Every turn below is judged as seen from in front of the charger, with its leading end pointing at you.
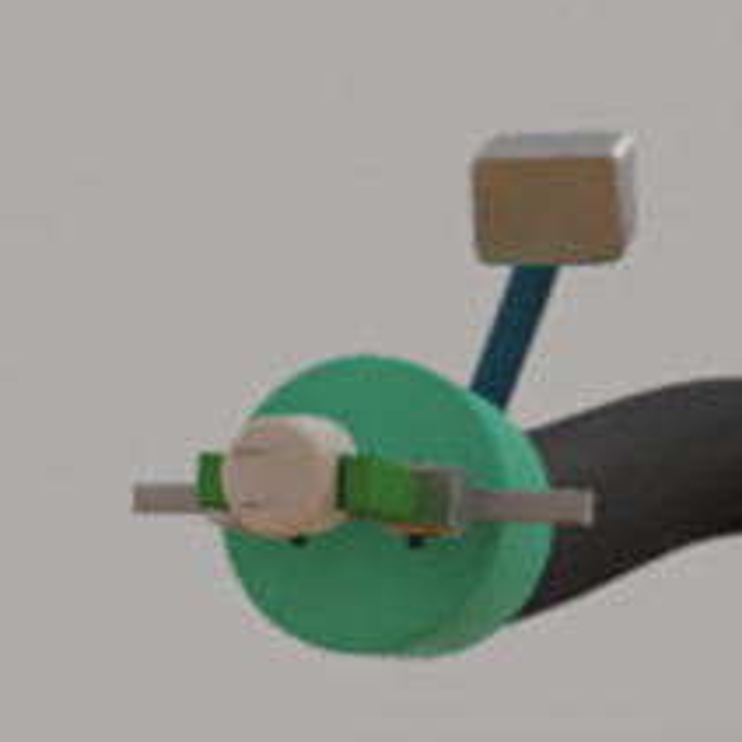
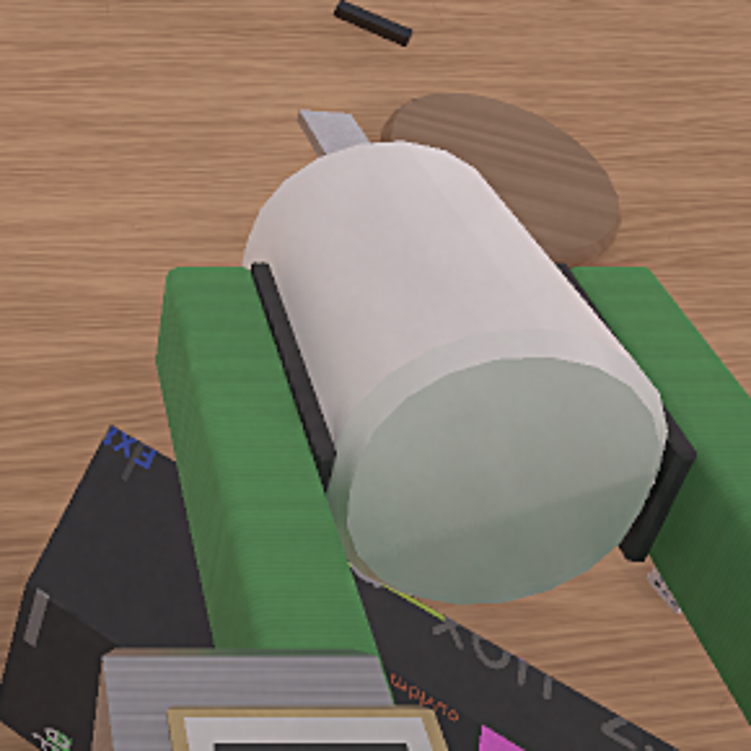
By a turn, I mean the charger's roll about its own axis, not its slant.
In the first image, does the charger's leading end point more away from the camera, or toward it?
toward
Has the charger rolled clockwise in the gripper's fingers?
no
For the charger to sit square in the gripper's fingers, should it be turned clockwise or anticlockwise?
clockwise
